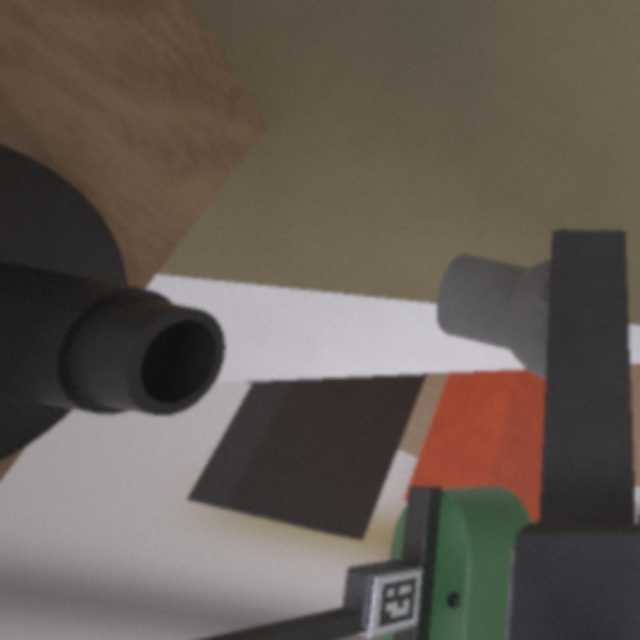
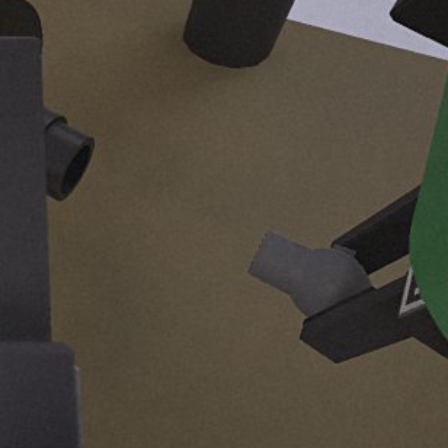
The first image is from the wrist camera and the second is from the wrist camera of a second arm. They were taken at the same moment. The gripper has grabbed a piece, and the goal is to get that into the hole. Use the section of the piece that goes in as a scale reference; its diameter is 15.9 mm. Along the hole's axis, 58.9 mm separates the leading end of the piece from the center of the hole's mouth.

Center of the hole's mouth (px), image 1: (181, 361)
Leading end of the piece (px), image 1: (454, 293)
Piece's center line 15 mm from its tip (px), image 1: (529, 311)
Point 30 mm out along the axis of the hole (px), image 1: (314, 388)
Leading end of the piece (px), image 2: (257, 251)
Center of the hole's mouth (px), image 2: (75, 169)
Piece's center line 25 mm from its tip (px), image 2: (340, 292)
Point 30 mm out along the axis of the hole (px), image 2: (160, 215)
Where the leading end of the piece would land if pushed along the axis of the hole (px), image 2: (98, 167)
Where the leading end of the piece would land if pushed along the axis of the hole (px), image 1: (167, 240)
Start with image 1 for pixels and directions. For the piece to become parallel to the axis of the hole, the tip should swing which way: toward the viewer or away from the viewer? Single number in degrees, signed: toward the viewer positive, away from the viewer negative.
1
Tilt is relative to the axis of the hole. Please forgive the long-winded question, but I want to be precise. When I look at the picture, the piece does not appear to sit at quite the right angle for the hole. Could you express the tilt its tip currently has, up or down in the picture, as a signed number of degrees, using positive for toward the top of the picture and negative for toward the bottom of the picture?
+3°
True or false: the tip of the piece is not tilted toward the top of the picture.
False
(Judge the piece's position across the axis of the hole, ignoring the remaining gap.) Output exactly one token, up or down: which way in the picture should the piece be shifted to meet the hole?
down
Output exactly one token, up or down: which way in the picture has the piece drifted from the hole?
up
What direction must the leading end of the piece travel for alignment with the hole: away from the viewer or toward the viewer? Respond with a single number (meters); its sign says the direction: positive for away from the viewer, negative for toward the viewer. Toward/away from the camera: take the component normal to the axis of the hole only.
0.0115
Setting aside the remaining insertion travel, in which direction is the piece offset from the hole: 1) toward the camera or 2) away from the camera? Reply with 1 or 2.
1
